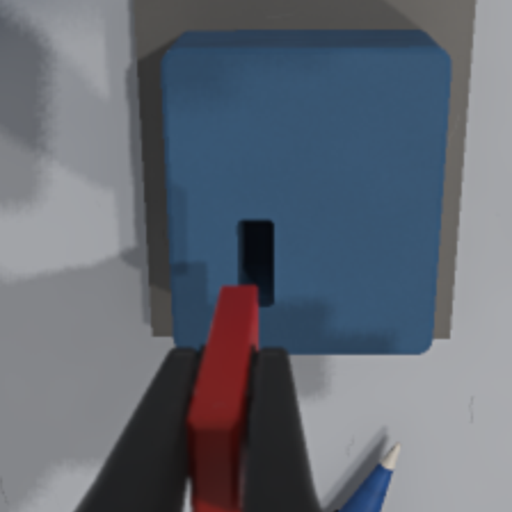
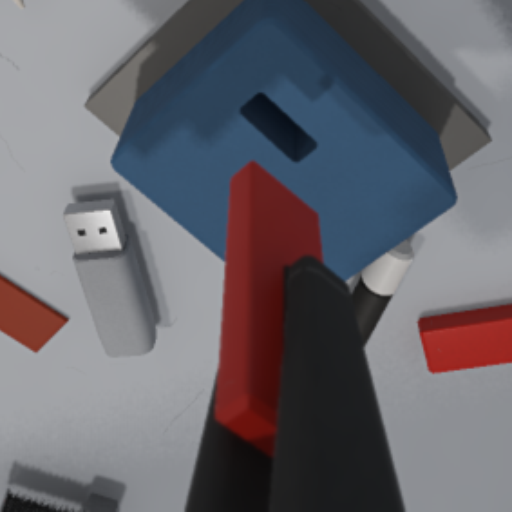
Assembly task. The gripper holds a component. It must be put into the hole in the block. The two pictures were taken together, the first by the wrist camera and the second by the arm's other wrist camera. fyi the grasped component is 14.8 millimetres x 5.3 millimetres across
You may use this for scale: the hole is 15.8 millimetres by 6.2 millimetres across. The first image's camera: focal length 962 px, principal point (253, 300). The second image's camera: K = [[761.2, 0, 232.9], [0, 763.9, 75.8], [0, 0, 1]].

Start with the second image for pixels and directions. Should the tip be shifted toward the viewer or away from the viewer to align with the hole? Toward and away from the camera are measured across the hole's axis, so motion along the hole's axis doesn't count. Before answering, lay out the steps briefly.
The second image: tip at (274, 194), hole at (278, 128)
The first image: tip at (240, 331), hole at (256, 263)
Let g be the gap along the axis, d the offset away from the second image's camera, and s the offset to the right in the second image
s ≈ 0.0 mm
In the second image it looks 10.2 mm out along the axis: 0.5 g + 0.87 d = 10.2
In the first image it looks 10.0 mm out along the axis: 0.35 g - 0.69 d - 0.63 s = 10.0
Solving: g = 24.2 mm, d = -2.2 mm
=> away
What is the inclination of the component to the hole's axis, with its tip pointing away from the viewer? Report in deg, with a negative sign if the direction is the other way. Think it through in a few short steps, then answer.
If it were straight, the component would be seen about 35° from end-on
It's seen about 36° from end-on
Its back end leans 36 - 35 = 1° away from the viewer, so its tip points toward the viewer
=> -1
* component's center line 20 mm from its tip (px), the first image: (230, 388)
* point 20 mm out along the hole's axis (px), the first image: (252, 310)
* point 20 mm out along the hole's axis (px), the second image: (274, 189)
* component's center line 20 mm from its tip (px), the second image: (277, 285)
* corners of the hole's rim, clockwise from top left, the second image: (236, 110), (260, 90), (320, 145), (296, 164)
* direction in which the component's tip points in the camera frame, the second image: [0.03, -0.46, 0.89]
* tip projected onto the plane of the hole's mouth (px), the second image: (279, 118)
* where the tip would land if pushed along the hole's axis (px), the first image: (246, 271)
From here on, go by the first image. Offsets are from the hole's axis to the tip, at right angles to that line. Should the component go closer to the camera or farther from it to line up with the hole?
Closer
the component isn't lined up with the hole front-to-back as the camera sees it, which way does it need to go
forward, toward the camera
